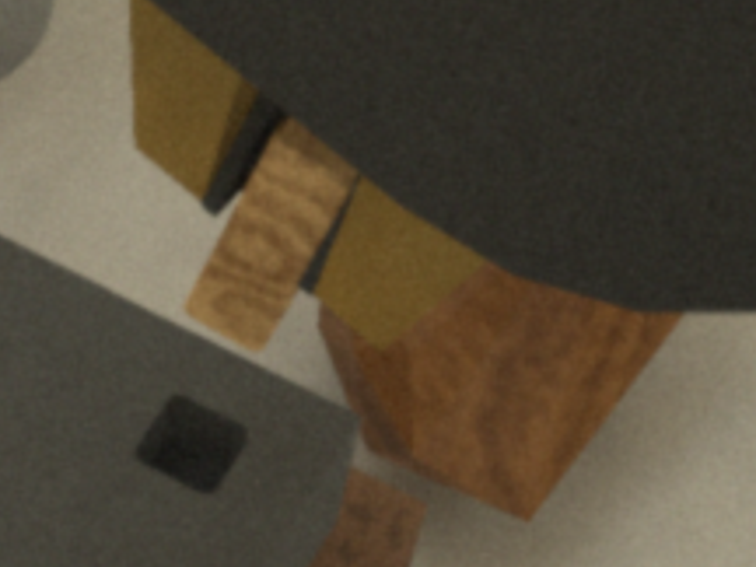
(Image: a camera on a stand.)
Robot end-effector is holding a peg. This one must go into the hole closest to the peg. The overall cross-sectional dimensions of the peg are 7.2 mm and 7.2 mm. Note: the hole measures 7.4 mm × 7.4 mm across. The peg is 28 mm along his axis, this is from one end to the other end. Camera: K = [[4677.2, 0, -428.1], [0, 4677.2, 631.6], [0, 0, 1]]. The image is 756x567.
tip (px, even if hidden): (238, 302)
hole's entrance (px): (192, 443)
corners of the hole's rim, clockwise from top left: (174, 390), (255, 431), (210, 498), (129, 456)
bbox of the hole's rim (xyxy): [129, 390, 255, 498]
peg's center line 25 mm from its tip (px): (323, 148)
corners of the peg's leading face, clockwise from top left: (221, 252), (291, 292), (256, 352), (185, 312)
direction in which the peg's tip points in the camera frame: [-0.12, 0.39, 0.91]
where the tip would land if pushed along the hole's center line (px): (222, 388)
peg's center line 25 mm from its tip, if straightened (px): (273, 117)
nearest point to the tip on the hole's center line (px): (207, 358)

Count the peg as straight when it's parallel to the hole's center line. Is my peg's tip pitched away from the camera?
Yes.

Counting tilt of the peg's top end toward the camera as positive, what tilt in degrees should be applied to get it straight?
-4°

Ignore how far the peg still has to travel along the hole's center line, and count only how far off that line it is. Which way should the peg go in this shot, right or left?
It should go left.

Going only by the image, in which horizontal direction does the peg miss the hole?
Rightward

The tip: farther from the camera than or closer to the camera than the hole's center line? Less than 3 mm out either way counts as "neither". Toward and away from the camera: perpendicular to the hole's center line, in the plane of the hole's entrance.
farther

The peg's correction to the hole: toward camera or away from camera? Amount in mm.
Toward camera, 5.7 mm.

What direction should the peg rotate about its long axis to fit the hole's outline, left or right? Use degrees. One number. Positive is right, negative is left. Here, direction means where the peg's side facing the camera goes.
-3

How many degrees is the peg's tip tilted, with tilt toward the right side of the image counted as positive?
-9°

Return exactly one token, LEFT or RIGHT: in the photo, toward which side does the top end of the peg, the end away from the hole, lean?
RIGHT

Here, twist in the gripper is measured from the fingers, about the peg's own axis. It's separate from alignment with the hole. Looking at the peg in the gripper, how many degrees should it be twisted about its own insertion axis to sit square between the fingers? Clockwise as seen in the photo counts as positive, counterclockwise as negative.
12°

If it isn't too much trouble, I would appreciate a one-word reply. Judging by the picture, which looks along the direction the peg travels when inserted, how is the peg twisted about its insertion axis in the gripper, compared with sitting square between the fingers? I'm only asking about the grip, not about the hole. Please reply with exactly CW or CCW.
CCW
